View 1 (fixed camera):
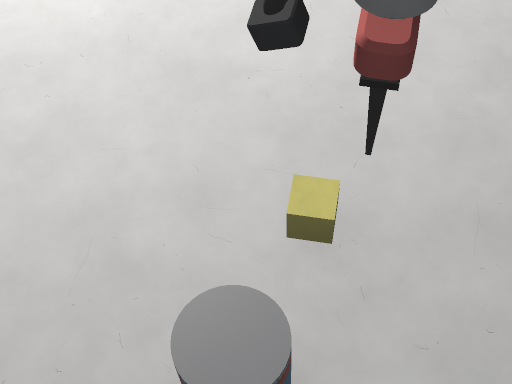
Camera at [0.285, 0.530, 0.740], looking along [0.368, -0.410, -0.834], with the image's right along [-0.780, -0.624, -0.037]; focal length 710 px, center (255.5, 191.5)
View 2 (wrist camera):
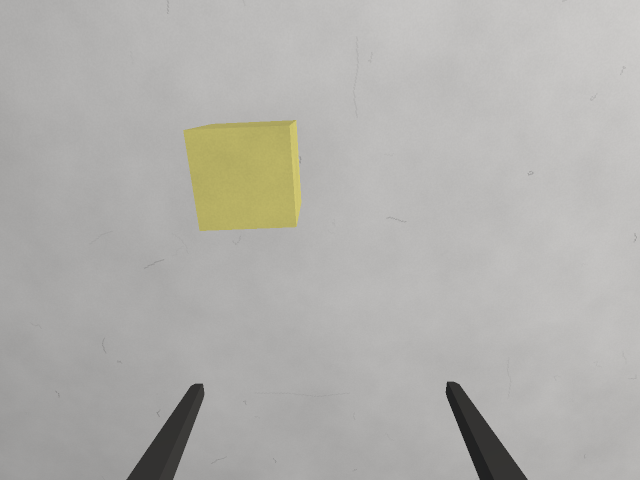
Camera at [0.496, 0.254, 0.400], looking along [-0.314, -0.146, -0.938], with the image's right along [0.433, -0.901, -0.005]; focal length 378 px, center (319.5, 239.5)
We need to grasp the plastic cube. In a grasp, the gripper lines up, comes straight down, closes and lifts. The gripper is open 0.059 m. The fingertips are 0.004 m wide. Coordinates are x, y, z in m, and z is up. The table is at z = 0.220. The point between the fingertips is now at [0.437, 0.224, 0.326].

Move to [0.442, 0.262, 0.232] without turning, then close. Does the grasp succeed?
Yes.

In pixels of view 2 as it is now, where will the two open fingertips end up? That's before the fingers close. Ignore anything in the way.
[190, 205] and [319, 204]

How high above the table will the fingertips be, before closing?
0.012 m

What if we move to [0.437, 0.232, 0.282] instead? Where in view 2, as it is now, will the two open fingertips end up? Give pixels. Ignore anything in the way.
[219, 290] and [388, 289]

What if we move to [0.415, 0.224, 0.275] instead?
[223, 335] and [374, 334]
